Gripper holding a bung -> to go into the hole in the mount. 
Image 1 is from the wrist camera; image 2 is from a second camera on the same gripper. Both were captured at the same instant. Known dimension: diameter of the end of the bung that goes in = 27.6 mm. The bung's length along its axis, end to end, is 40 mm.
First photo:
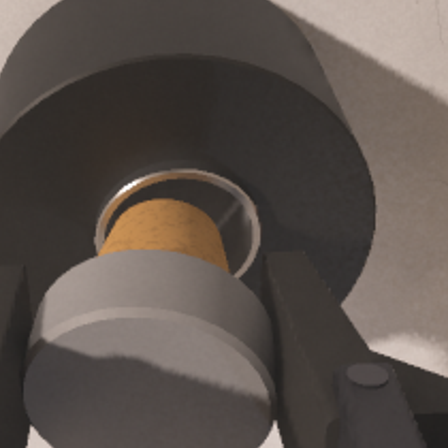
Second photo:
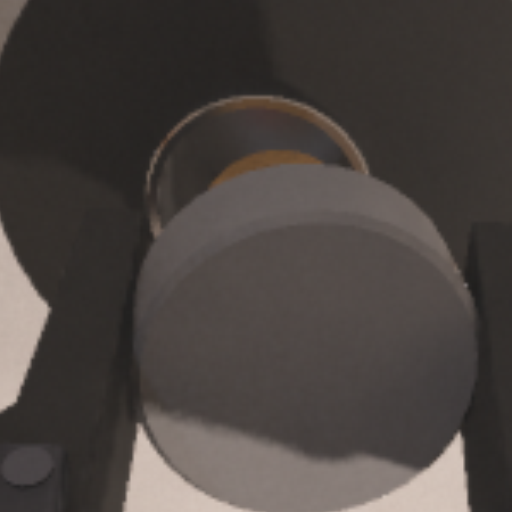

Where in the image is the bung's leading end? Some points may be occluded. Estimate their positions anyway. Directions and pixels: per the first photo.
(165, 245)

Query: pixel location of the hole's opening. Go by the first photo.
(178, 241)

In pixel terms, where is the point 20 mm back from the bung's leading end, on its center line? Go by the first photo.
(156, 317)

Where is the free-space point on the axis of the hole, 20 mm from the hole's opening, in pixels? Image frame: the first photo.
(186, 312)

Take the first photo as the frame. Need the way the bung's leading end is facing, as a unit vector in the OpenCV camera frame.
[0.11, -0.63, 0.76]

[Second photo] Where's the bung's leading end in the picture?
(276, 220)

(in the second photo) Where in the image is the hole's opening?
(258, 205)

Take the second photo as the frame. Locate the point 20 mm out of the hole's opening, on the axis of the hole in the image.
(250, 268)

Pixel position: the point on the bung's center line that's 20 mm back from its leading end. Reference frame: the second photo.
(291, 289)

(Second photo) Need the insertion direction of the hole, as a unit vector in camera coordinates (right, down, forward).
[0.04, -0.39, 0.92]

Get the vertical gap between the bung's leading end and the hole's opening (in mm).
2.5

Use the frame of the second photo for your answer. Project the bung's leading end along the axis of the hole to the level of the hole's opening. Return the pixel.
(276, 213)

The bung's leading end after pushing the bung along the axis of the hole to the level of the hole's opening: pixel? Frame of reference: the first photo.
(165, 237)

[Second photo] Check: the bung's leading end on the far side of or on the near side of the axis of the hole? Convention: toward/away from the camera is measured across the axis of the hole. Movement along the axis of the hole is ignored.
far side

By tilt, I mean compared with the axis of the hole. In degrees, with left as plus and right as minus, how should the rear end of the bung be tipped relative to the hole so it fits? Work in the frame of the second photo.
+7°

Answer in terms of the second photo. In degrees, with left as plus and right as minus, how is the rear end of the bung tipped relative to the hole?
-7°

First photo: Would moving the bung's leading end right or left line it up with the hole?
right

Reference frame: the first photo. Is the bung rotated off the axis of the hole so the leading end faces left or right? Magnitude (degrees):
7° right

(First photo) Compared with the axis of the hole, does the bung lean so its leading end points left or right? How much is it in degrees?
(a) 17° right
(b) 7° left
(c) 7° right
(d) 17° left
c
